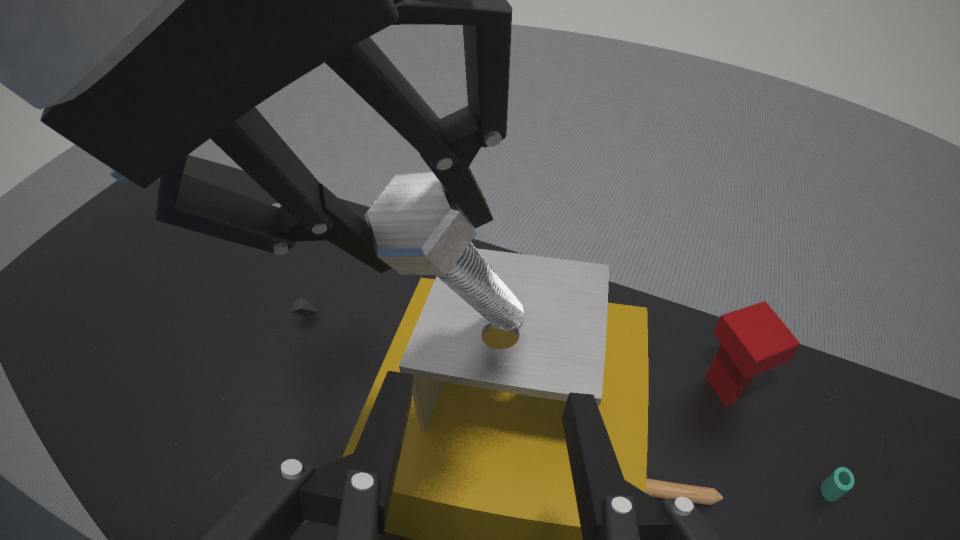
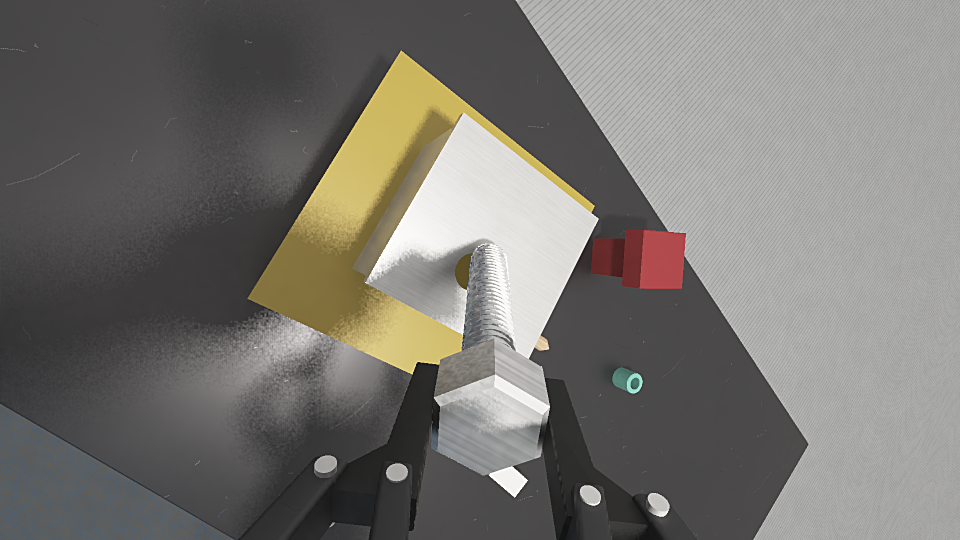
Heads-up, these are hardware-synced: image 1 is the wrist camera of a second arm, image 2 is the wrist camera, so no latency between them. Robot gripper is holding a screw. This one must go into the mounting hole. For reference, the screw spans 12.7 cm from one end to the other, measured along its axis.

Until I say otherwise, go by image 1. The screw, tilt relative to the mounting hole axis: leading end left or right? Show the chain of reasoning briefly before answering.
Leading end at [507, 314]
50 mm back along its center line: [479, 285]
If it were straight, that would be at [508, 244]
The difference has a component of 27.9 px left
At about 2.1 px/mm, that's 27.9 / 2.1 = 13.3 mm
Its back end leans asin(13.3 / 50) = 15° that way, so its leading end points right
=> right
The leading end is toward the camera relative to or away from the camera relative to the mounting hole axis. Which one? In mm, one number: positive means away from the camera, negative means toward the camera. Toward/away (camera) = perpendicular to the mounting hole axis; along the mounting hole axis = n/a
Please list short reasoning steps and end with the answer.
Image 1: leading end at [507, 314], mounting hole at [500, 334]
Image 2: leading end at [488, 259], mounting hole at [472, 272]
Let g be the gap along the axis, d the offset away from image 1's camera, and s the offset to the right in image 1
s ≈ 3.6 mm
In image 1 it looks 11.3 mm out along the axis: 0.65 g + 0.76 d - 0.01 s = 11.3
In image 2 it looks -8.4 mm across the axis (down is positive): -0.99 d + 0.15 s = -8.4
Solving: g = 6.9 mm, d = 9.0 mm
=> +9.0
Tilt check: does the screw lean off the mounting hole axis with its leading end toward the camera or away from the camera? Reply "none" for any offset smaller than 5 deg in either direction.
away
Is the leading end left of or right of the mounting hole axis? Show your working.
Leading end at [507, 314], mounting hole at [500, 334]
Gap along the axis ≈ 6.8 mm
Pushed straight in, it lands at [506, 322]
Its miss has a component of 6.4 px right
Scale that way ≈ 1.78 px/mm
Offset = 6.4 / 1.78 = 3.6 mm
=> right
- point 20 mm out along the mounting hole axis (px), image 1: [500, 309]
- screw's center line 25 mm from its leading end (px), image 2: [488, 278]
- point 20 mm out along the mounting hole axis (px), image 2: [488, 275]
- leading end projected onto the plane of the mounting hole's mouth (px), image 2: [483, 258]
